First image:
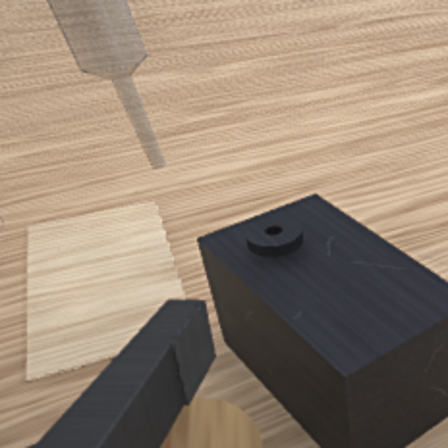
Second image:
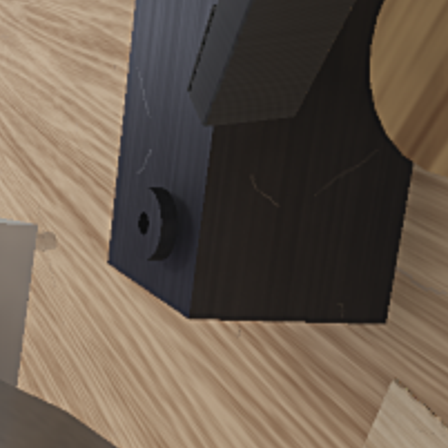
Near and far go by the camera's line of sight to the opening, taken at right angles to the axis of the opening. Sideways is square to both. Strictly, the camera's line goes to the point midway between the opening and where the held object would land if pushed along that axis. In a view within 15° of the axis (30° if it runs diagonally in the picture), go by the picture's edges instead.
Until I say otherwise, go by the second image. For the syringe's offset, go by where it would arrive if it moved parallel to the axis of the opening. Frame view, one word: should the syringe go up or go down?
up
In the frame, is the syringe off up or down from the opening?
down
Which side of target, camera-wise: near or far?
Near.
